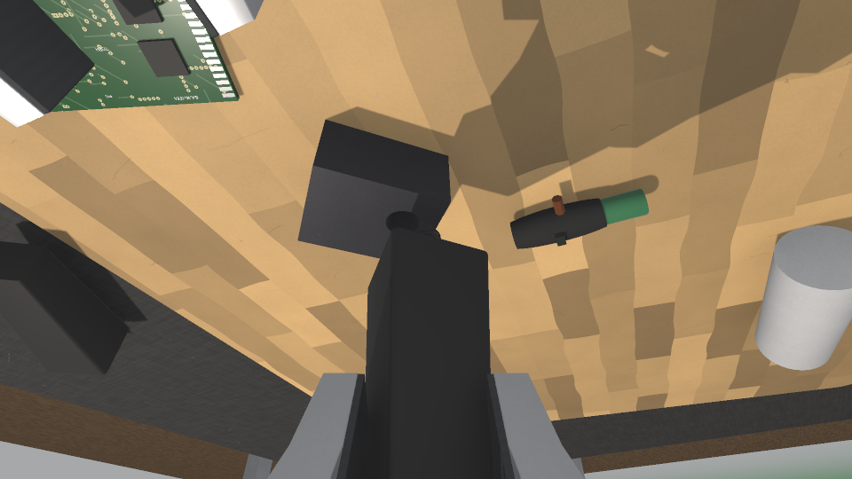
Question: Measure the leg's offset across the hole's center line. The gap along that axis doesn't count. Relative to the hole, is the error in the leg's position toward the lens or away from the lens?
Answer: Away from the lens
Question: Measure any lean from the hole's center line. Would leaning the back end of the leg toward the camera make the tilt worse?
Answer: Yes
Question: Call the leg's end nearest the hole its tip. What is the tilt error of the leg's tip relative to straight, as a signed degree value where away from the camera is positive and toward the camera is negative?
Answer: +6.7°
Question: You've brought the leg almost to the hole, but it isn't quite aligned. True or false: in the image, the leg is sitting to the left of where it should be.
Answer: False
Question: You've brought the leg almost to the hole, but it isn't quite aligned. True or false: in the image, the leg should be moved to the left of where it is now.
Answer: True
